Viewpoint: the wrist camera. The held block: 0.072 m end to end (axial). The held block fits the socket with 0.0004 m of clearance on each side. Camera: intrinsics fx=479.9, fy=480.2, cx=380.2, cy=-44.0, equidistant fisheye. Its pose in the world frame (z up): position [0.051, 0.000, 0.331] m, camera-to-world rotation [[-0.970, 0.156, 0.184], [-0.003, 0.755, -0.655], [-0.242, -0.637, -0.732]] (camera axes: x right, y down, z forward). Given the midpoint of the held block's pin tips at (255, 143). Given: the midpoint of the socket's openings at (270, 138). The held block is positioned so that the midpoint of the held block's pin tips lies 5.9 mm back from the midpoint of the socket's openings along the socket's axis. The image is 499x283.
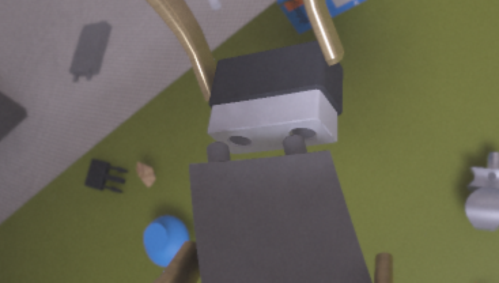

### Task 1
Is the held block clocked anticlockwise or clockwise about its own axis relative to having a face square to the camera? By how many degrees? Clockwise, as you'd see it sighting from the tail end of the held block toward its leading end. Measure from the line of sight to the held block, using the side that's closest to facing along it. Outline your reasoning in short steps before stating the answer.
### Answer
Across its leading end, its midline runs from (206, 147) to (303, 138)
Square to the camera, that would run from (207, 149) to (303, 136)
So it's rolled about 5° clockwise
So: Clockwise, 5°
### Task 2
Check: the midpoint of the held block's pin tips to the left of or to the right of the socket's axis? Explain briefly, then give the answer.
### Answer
Leading end at (255, 143), socket at (270, 138)
Gap along the axis ≈ 5.9 mm
Pushed straight in, it lands at (257, 126)
Its miss has a component of 14.5 px to the left
Scale that way ≈ 3.33 px/mm
Offset = 14.5 / 3.33 = 4.4 mm
So: Left
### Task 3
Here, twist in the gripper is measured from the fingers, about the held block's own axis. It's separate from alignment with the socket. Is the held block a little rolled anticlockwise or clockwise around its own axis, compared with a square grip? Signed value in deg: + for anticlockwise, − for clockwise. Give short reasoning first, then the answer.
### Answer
Across its leading end, its midline runs from (206, 147) to (303, 138)
Square in the fingers, that would run from (208, 153) to (302, 132)
So it's rolled about 13° clockwise
So: -13
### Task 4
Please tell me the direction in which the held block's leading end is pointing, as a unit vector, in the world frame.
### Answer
[0.35, -0.93, -0.14]
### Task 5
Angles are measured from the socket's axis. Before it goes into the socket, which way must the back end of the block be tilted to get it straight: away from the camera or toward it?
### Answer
The back end must be tilted 9° away from the camera.
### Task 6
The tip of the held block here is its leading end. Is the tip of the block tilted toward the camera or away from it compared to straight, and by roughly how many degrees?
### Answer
Away from the camera, 9°
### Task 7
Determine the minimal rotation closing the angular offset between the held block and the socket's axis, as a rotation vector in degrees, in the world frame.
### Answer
[-1, 2, -17]
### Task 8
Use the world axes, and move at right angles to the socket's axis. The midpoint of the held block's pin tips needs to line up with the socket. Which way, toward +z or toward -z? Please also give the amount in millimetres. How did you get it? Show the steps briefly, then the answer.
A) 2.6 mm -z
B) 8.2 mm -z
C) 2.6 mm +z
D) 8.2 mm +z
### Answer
Move to the right ≈ 4.3 mm, along [-0.88, 0.00, -0.48]
Move away from the viewer ≈ 7.1 mm, along [0.47, 0.14, -0.87]
z: 4.3 × -0.48 + 7.1 × -0.87 = -8.2 mm
So: B
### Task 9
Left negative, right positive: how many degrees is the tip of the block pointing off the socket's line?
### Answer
-14°
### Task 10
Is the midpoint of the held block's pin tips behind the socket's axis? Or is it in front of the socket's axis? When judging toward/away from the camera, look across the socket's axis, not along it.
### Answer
In front
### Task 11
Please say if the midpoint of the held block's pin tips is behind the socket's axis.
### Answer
No
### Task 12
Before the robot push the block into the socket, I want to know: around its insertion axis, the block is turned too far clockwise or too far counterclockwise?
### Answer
Too far clockwise
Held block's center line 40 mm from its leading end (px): (282, 272)
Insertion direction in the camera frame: [-0.03, -0.66, 0.75]
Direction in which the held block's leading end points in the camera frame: [-0.30, -0.55, 0.77]
